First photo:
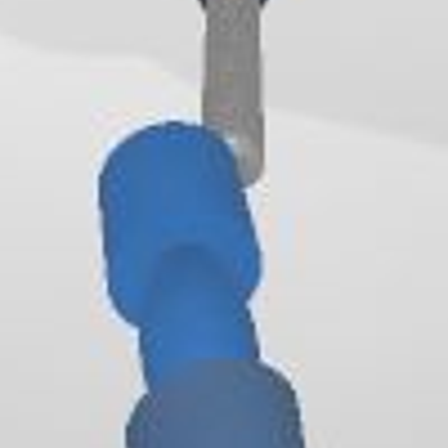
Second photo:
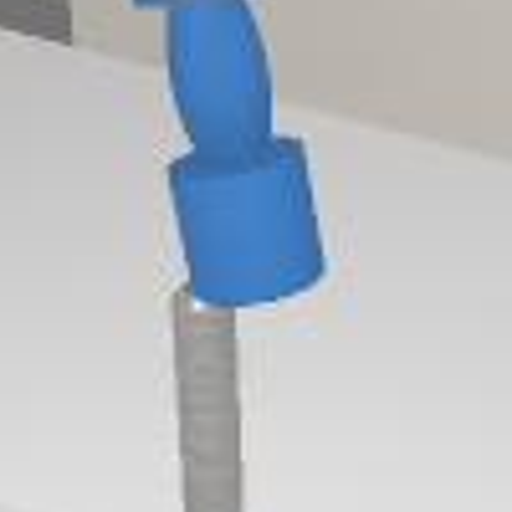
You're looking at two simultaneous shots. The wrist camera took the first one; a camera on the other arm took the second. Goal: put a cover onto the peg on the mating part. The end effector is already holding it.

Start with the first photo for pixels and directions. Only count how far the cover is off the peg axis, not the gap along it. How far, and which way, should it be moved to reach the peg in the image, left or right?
7 mm right
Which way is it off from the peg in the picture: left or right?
Left
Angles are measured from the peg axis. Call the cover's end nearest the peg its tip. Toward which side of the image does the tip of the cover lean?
Left
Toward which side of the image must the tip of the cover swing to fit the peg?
Right
